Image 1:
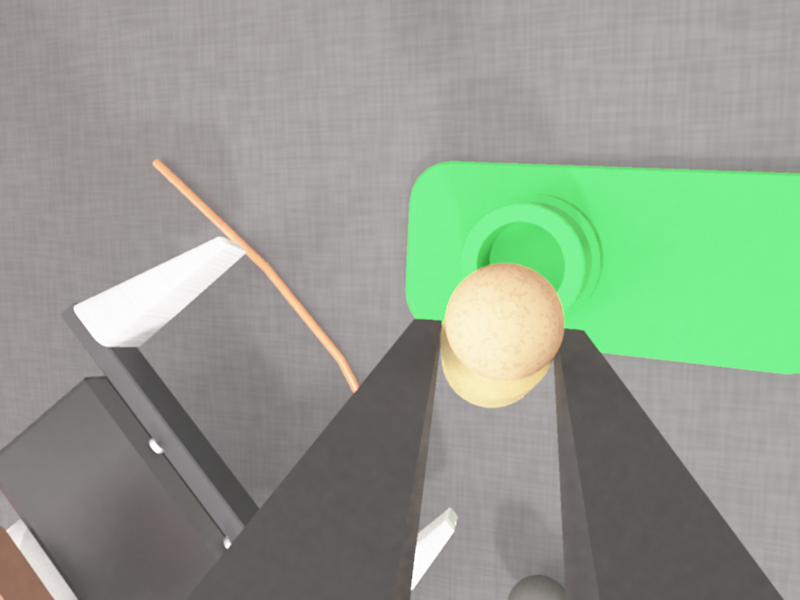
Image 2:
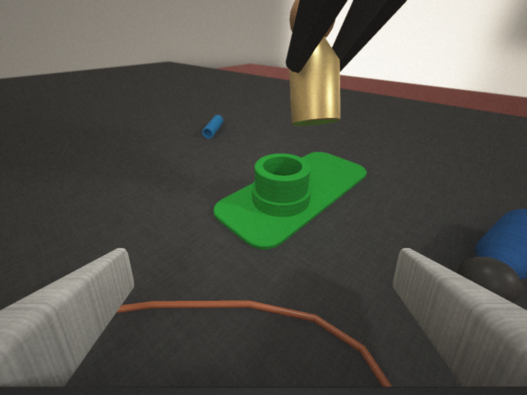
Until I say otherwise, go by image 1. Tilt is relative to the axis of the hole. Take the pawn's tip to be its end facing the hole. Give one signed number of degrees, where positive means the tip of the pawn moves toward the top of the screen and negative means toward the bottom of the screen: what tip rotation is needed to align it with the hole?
20
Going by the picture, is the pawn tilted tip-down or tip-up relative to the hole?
tip-down
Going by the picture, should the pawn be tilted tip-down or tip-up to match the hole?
tip-up
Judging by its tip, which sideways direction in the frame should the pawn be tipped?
Right
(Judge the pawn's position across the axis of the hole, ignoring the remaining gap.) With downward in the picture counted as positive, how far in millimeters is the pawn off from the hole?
+17 mm
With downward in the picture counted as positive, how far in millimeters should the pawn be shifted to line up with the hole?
-17 mm
